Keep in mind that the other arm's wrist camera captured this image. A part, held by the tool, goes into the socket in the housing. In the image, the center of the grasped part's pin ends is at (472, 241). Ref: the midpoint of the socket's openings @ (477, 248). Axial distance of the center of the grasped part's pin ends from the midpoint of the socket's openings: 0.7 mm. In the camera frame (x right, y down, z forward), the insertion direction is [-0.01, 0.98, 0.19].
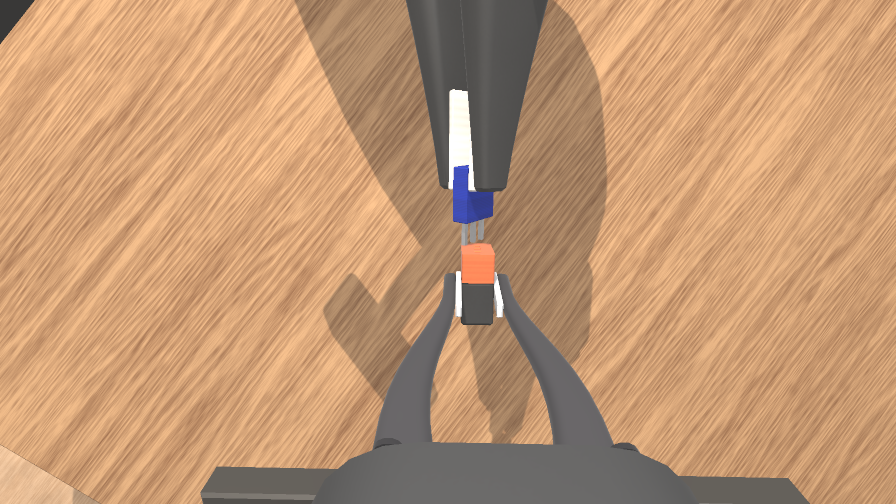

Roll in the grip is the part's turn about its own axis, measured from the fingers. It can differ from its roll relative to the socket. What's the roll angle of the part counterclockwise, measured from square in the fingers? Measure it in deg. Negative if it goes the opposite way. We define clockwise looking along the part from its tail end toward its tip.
12
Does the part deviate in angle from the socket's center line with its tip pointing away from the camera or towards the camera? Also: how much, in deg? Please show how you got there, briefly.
If it were straight, the part would be seen about 80° from end-on
It's seen about 74° from end-on
Its tail end leans 80 - 74 = 6° towards the camera, so its tip points away from the camera
=> 6° away
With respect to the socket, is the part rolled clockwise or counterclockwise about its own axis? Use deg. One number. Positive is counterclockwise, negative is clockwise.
-38
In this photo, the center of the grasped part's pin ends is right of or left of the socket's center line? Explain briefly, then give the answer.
Tip at (472, 241), socket at (477, 248)
Gap along the axis ≈ 0.7 mm
Pushed straight in, it lands at (472, 243)
Its miss has a component of 4.5 px left
Scale that way ≈ 2.82 px/mm
Offset = 4.5 / 2.82 = 1.6 mm
=> left
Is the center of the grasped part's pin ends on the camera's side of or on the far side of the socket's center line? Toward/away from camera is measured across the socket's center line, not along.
far side
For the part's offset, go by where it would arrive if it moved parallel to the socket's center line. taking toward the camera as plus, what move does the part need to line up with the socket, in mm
+9.7 mm
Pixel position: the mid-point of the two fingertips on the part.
(471, 190)
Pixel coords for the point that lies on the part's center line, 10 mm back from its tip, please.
(473, 215)
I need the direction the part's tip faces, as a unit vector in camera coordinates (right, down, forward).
[-0.01, 0.96, 0.29]
